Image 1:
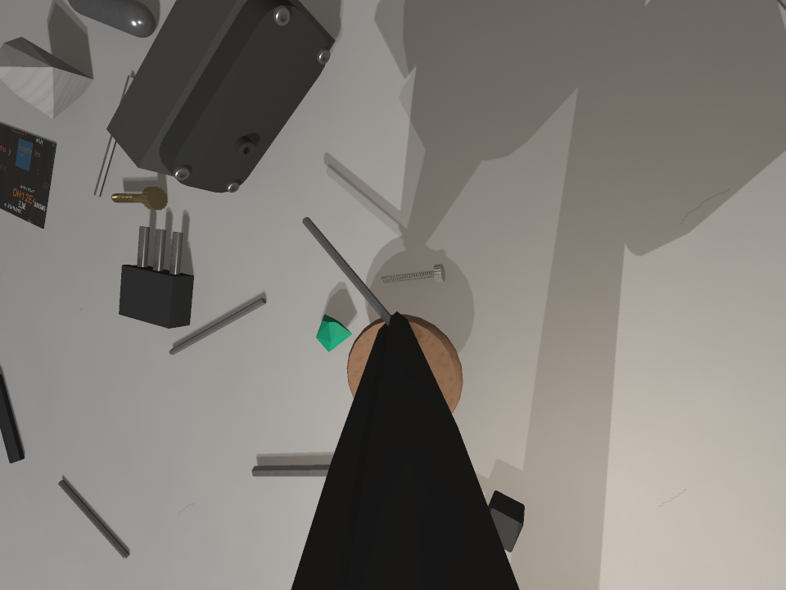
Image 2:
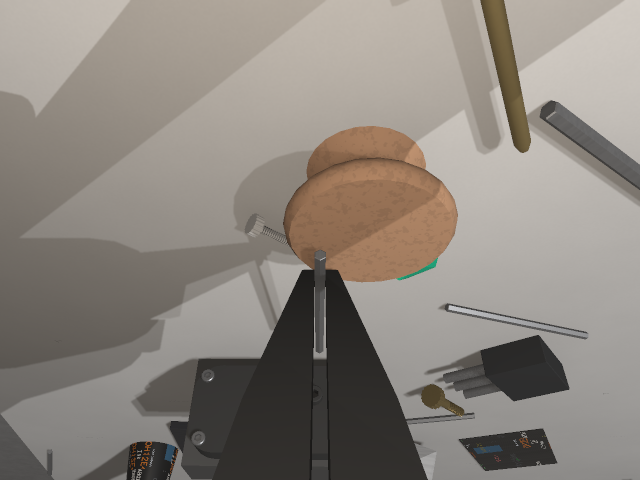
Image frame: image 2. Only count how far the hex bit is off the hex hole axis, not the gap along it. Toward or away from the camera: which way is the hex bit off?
Away from the camera

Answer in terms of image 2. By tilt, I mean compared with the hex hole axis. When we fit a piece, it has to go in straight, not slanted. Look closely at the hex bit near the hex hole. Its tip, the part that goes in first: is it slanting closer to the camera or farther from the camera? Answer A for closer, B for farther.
B

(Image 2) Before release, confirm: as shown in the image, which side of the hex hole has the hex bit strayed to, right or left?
Right
